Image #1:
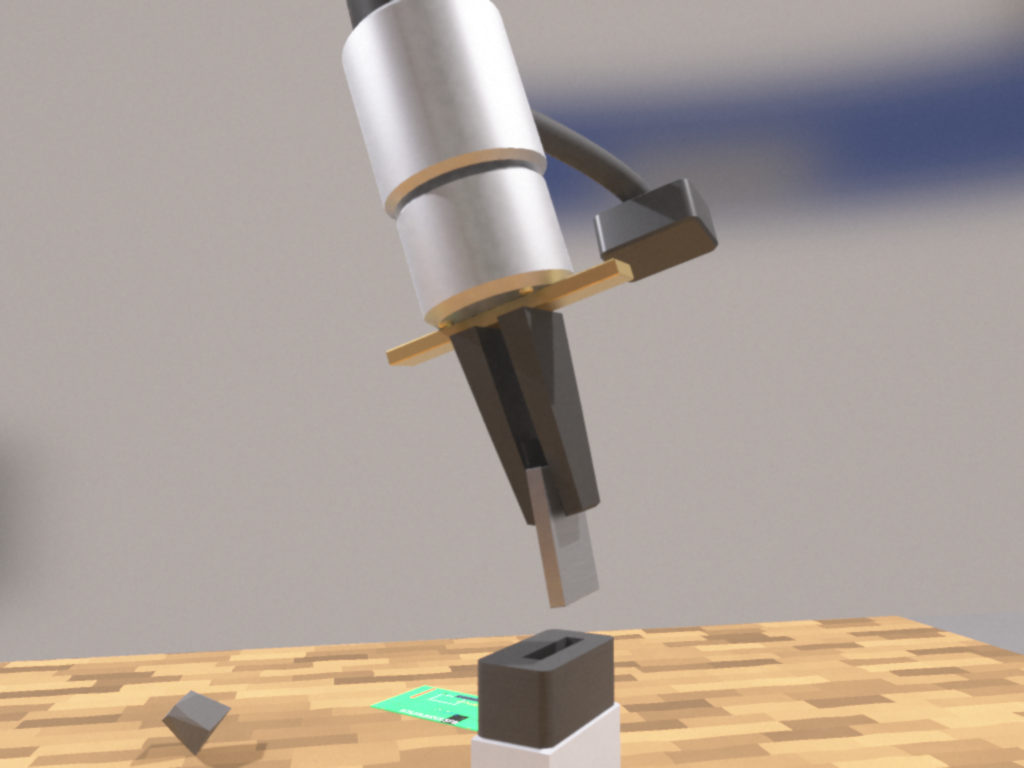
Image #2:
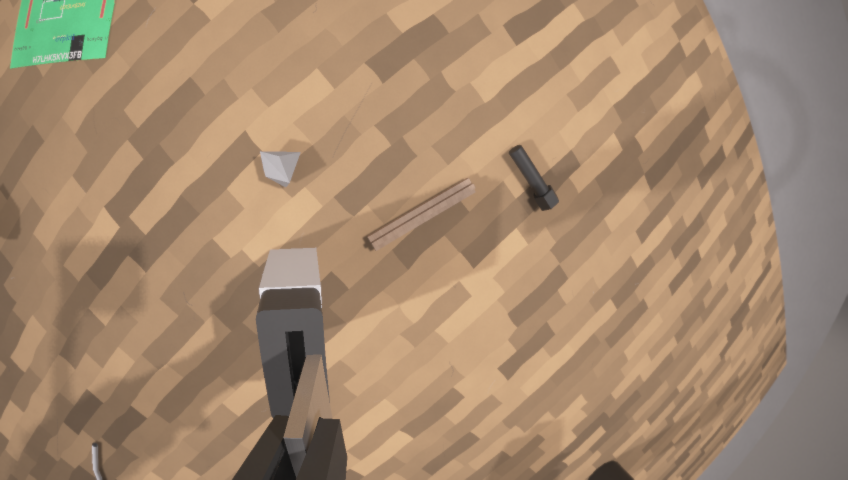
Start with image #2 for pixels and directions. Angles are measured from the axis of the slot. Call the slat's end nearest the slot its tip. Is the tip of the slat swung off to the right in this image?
Yes.
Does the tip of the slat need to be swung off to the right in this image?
No.
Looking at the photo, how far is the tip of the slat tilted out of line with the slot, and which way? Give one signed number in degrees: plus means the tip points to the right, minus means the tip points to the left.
10°
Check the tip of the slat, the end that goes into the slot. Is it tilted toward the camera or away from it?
Toward the camera
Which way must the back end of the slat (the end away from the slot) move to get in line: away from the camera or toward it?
Toward it
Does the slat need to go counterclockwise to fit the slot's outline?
No
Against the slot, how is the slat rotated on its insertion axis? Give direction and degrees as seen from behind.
Anticlockwise 4°
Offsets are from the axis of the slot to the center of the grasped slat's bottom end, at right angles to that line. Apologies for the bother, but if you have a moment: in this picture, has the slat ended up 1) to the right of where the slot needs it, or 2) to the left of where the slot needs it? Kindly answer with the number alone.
1
